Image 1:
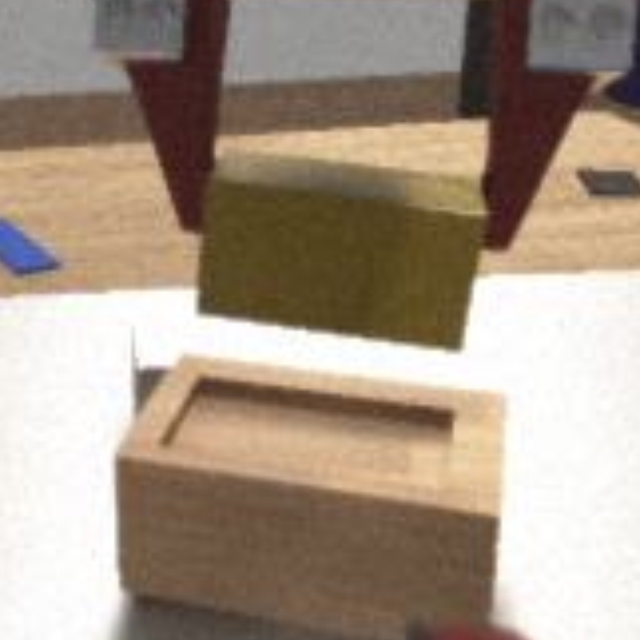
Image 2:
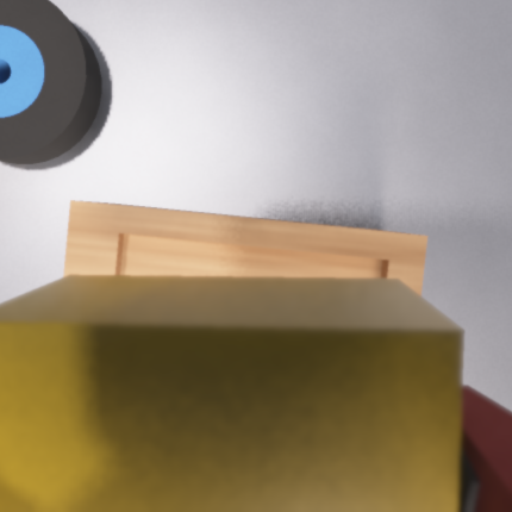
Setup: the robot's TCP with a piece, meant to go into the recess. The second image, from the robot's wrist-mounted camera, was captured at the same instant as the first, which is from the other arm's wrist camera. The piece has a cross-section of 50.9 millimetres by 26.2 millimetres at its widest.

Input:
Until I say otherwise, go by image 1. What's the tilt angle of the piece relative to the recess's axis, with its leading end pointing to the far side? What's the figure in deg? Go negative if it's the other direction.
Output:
-3
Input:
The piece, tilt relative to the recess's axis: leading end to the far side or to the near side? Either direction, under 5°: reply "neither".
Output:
neither
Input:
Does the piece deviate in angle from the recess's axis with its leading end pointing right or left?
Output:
Left
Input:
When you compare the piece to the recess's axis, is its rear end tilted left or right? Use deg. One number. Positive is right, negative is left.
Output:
4
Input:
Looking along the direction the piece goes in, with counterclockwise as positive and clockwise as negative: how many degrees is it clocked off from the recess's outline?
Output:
6°
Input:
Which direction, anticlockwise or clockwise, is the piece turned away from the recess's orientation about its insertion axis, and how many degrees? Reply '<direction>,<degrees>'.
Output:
anticlockwise,6
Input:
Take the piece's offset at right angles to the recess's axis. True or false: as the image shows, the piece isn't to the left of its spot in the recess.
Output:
True
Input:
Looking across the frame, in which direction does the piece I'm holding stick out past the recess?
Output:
To the right.
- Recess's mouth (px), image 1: (310, 427)
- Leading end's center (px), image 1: (329, 311)
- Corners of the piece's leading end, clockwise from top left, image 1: (214, 273), (456, 306), (462, 356), (193, 317)
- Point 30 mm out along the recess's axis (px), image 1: (316, 295)
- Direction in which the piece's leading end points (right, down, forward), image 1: [-0.07, 0.94, 0.34]
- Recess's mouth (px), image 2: (246, 322)
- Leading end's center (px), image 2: (230, 358)
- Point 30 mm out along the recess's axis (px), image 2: (248, 366)
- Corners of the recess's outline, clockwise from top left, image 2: (118, 233), (389, 260), (372, 411), (104, 384)
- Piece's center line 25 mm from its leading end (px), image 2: (206, 438)
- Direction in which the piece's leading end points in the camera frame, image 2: [0.07, -0.08, 0.99]
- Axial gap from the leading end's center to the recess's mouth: 26.9 mm
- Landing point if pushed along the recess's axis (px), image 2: (233, 321)
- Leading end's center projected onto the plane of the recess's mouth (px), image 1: (323, 429)
